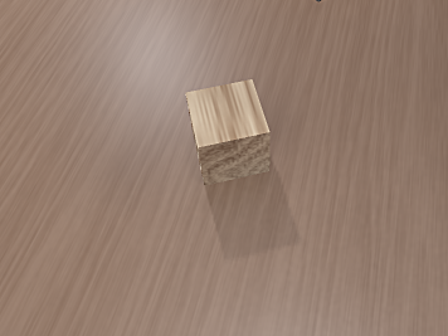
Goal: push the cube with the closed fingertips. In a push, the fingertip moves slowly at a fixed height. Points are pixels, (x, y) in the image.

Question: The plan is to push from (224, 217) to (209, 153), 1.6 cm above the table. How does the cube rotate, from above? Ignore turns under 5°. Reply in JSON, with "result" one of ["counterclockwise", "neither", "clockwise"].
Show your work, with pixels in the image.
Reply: In the image, it goes mostly up.
The center of mass is at (228, 132).
The push's line passes left of the center of mass.
Pushing up, left of the center of mass, turns it clockwise.
Answer: {"result": "clockwise"}
